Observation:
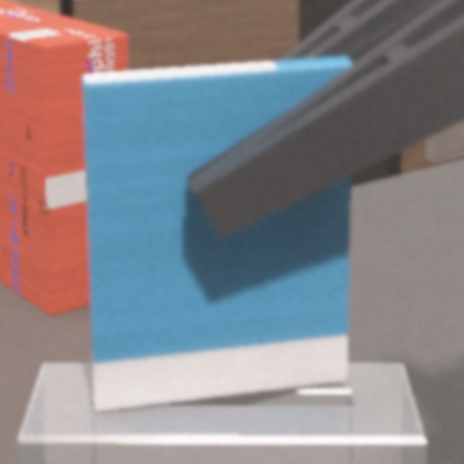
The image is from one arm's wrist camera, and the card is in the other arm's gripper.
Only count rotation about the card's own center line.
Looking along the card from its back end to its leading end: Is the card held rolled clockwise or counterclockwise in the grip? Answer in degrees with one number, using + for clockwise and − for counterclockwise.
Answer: +1

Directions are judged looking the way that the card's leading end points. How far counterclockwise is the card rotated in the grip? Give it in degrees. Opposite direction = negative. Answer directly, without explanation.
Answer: -1
